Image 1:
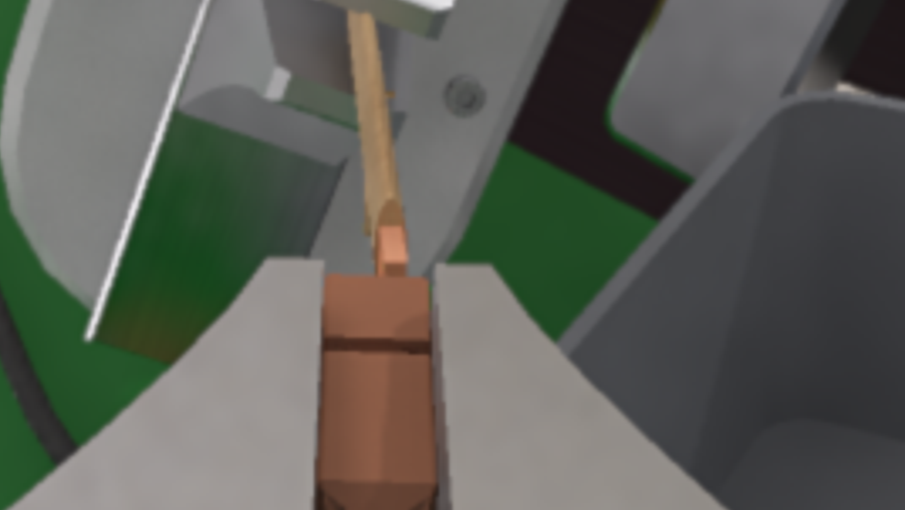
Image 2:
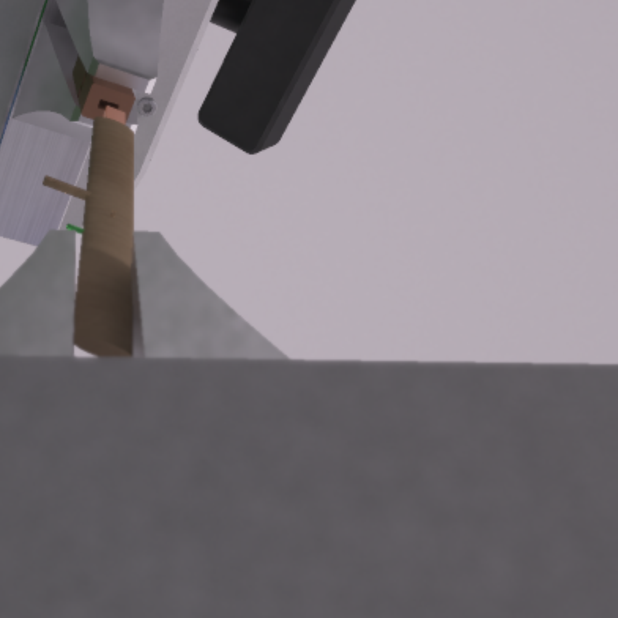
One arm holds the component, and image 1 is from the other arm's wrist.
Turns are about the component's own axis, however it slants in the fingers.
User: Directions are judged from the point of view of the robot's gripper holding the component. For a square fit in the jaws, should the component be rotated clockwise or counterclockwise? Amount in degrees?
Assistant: Counterclockwise, 20°
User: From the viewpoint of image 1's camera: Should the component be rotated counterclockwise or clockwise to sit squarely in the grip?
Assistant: Clockwise
